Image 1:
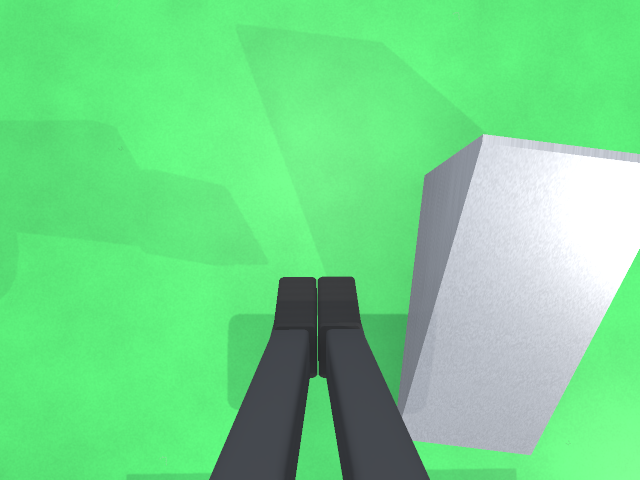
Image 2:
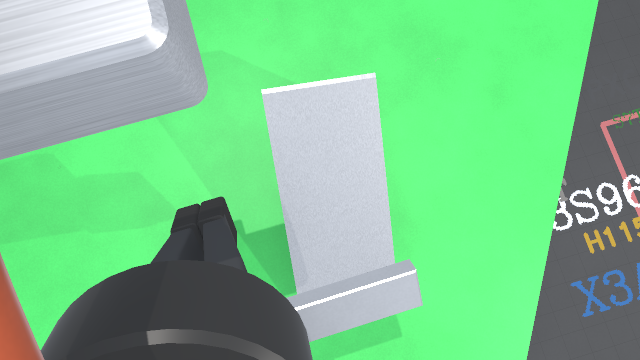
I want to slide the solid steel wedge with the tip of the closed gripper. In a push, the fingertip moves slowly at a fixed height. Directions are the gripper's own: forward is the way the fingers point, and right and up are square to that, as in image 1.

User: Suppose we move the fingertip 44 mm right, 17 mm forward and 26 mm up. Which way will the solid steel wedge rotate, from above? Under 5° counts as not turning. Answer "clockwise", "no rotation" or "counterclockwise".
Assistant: clockwise

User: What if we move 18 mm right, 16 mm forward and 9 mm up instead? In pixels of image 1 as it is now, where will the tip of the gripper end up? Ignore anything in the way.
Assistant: [377, 245]

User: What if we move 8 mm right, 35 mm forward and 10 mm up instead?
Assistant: [339, 212]

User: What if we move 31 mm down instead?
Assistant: [318, 375]
